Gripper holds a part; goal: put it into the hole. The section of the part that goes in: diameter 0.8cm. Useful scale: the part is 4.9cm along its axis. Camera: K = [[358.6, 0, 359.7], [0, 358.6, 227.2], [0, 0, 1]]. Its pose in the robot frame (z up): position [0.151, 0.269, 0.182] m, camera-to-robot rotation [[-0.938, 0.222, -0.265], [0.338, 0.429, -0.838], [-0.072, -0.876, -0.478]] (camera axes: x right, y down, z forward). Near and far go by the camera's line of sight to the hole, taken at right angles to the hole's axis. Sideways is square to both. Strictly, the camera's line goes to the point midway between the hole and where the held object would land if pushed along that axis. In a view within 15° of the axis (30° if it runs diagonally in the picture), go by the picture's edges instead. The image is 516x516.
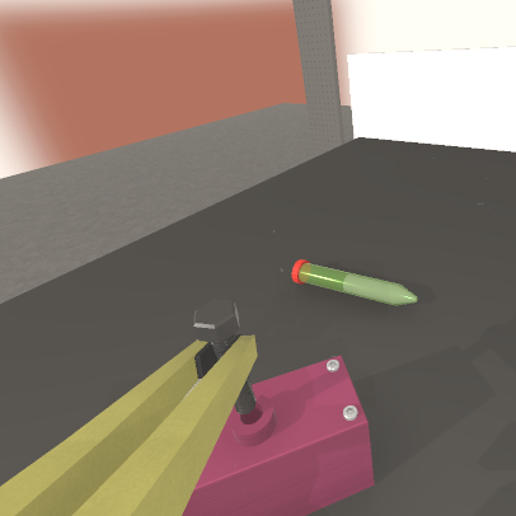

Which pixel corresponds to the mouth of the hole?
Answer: (251, 413)

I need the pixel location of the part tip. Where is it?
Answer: (246, 405)

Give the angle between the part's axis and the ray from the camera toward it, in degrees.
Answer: 38

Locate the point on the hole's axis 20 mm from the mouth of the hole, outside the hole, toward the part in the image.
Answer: (239, 379)

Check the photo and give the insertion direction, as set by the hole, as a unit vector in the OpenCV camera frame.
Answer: [0.07, 0.88, 0.48]

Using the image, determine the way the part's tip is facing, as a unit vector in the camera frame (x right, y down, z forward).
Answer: [0.05, 0.86, 0.51]

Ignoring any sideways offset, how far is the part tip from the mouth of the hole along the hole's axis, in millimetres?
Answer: 3.7 mm

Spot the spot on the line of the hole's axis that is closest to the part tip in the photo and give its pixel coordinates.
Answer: (249, 407)

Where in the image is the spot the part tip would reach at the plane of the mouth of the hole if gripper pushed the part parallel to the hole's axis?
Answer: (248, 411)

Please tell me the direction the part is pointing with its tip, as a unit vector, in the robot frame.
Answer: [0.01, -0.04, -1.00]

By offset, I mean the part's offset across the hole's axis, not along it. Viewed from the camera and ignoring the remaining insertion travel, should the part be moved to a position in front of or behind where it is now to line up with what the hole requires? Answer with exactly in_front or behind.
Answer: in_front

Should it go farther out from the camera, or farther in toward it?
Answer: Farther in toward the camera, 1.8 mm.

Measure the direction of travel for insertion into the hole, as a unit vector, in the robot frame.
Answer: [0.00, 0.00, -1.00]

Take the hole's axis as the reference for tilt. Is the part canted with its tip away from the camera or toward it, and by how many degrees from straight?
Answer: Tip away from the camera, 2°

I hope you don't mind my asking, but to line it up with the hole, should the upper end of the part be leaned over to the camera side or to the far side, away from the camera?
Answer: Far side

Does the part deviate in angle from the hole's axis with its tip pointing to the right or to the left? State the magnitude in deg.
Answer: 0°
